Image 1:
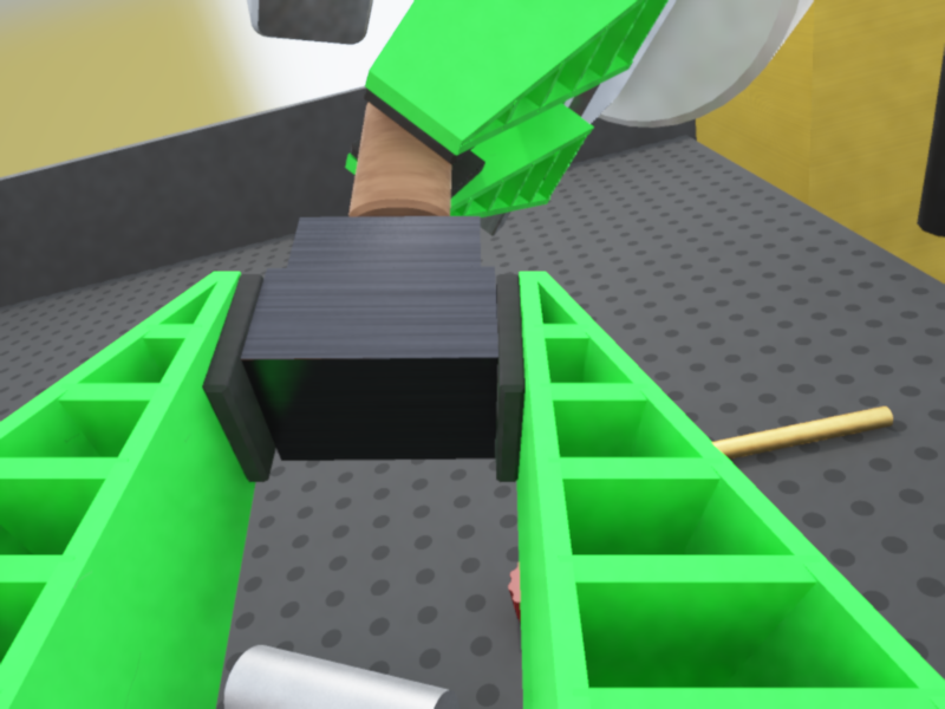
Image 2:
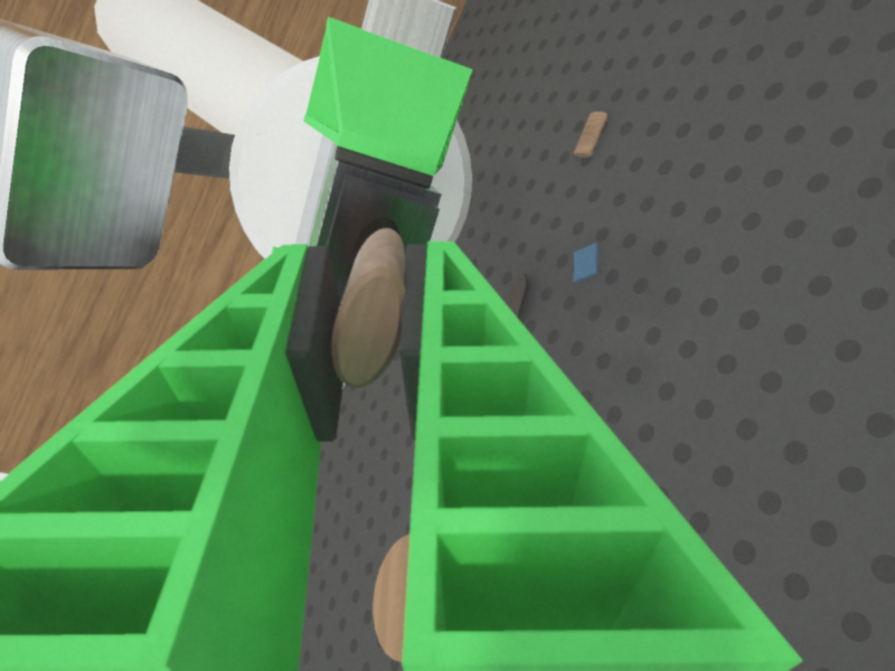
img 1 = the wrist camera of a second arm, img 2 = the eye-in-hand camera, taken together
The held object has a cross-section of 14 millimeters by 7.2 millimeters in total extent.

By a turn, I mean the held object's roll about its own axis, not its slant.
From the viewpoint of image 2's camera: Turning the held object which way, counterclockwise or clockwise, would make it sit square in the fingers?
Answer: counterclockwise
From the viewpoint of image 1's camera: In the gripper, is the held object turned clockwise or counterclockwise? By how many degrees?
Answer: counterclockwise, 18.9°
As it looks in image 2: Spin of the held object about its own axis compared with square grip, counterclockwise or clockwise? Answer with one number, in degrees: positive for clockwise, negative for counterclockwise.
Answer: +18.9
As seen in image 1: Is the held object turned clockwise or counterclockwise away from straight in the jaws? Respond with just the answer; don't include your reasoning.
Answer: counterclockwise
